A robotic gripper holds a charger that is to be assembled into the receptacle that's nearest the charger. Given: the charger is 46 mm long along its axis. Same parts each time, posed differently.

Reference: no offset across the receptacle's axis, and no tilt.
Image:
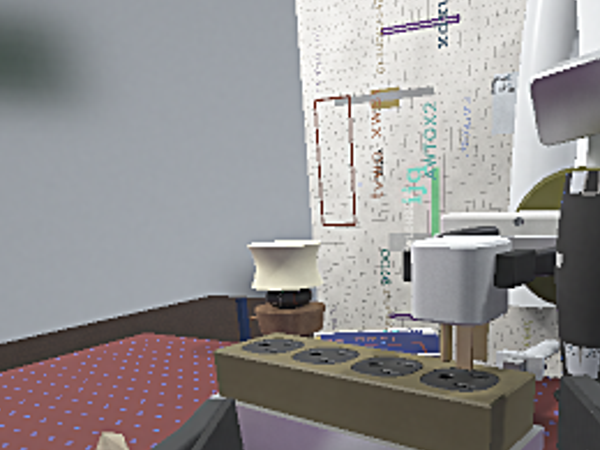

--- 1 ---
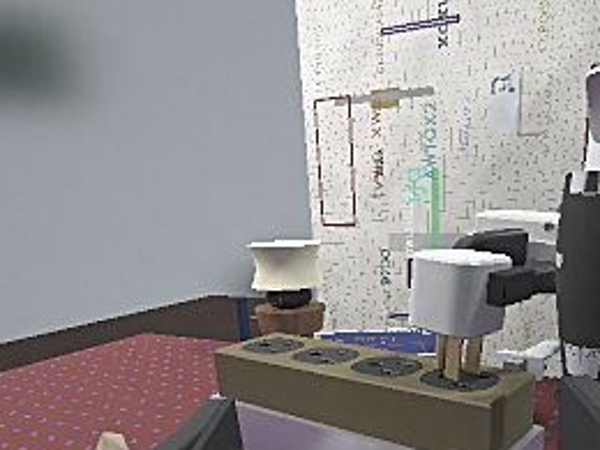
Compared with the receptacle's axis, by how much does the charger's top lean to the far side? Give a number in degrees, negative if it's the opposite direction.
-1
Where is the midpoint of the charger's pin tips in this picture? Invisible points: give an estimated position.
(451, 372)
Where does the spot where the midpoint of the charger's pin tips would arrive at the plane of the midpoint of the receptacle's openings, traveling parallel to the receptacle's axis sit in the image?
(451, 374)

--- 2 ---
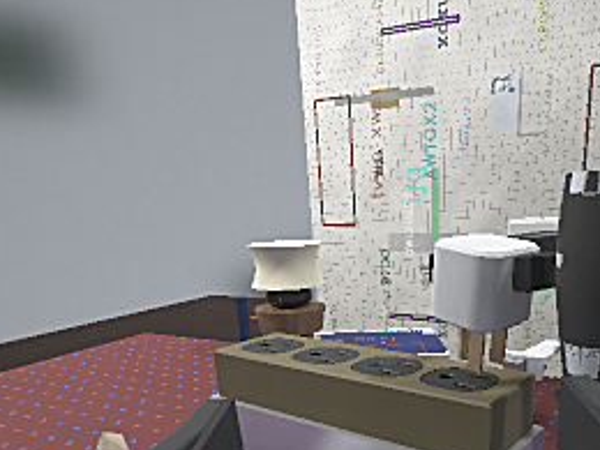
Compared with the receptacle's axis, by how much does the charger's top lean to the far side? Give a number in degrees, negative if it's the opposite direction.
-6
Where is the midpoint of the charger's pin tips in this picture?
(474, 363)
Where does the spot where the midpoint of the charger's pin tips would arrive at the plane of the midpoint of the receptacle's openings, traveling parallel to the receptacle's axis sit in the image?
(474, 377)

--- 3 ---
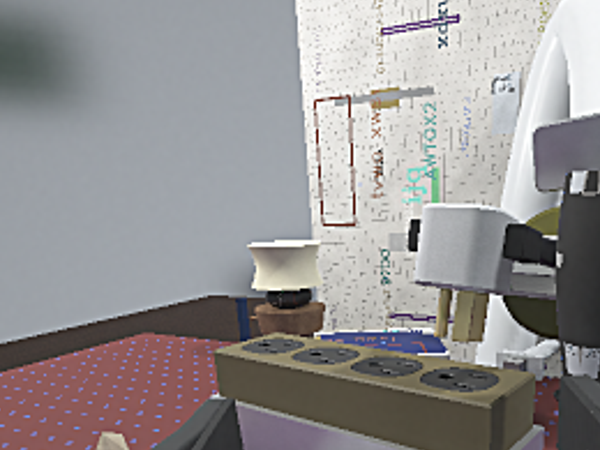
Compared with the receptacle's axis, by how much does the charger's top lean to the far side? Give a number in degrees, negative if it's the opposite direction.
10
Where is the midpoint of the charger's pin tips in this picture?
(454, 339)
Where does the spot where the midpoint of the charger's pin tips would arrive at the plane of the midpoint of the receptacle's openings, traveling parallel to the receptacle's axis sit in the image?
(453, 382)

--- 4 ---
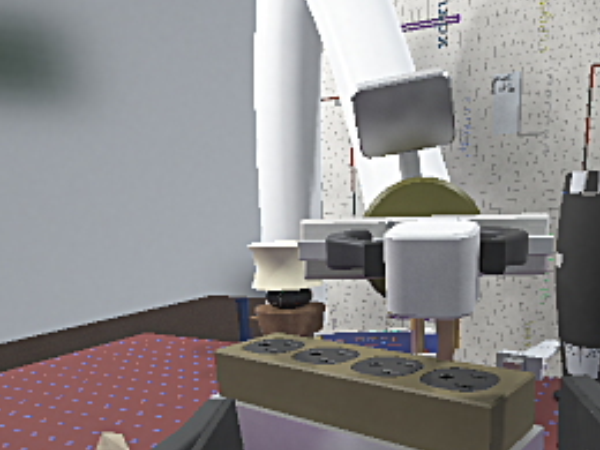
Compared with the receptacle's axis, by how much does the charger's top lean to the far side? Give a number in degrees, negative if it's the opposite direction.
-6
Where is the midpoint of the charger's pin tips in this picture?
(433, 353)
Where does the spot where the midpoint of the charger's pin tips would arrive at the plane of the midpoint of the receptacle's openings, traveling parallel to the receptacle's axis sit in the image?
(433, 383)
